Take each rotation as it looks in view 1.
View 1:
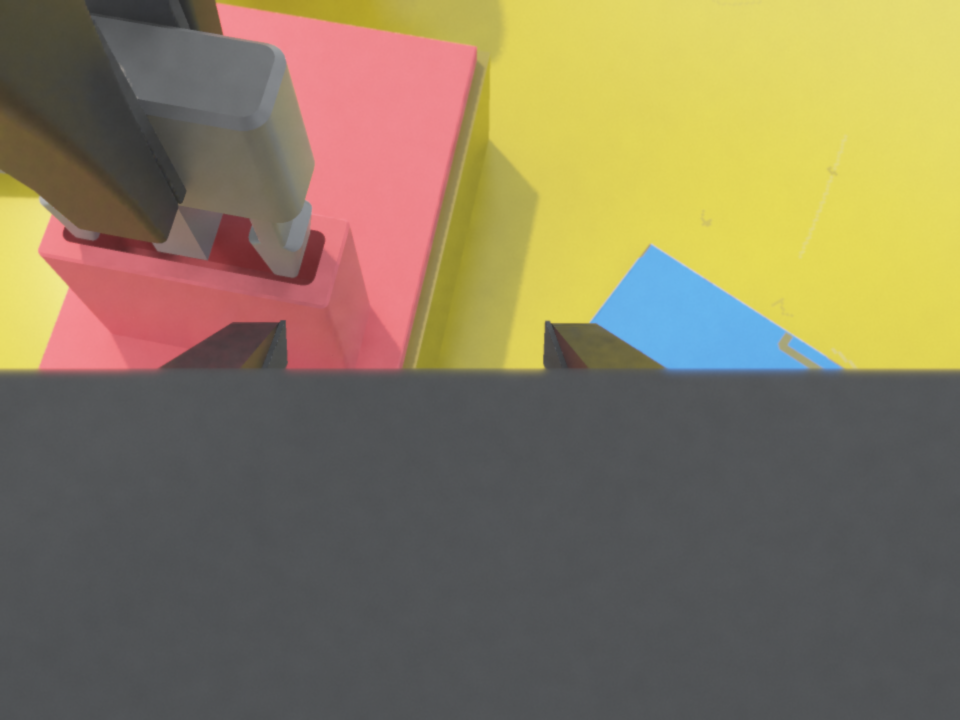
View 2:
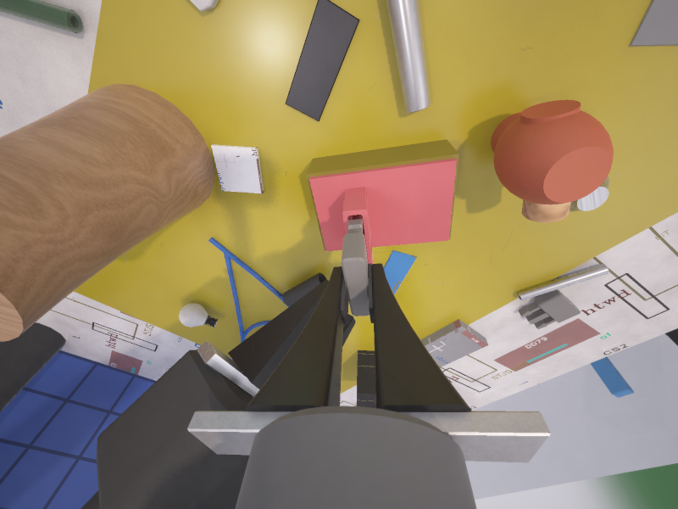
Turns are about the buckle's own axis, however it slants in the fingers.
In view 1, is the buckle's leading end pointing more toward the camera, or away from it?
Away
